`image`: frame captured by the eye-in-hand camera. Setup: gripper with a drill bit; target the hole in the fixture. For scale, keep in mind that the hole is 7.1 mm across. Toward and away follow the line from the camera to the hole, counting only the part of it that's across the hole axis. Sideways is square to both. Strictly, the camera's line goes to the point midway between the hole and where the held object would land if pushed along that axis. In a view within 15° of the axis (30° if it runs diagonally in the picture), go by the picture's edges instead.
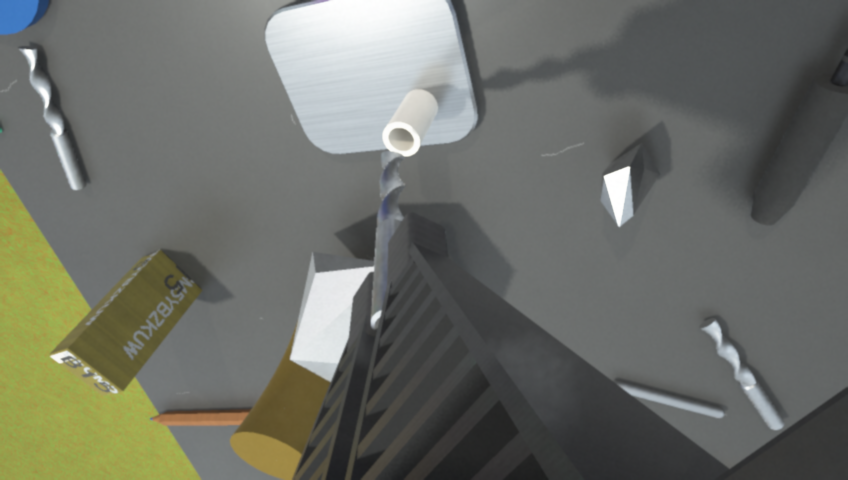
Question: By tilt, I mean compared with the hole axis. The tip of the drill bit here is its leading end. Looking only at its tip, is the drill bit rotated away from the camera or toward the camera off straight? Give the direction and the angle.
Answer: Away from the camera, 15°
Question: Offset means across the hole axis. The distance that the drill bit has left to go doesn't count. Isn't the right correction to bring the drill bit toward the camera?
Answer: No
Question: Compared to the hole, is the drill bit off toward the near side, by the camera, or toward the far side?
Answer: Toward the near side, 1.8 mm.
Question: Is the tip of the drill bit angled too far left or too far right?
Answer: Too far left
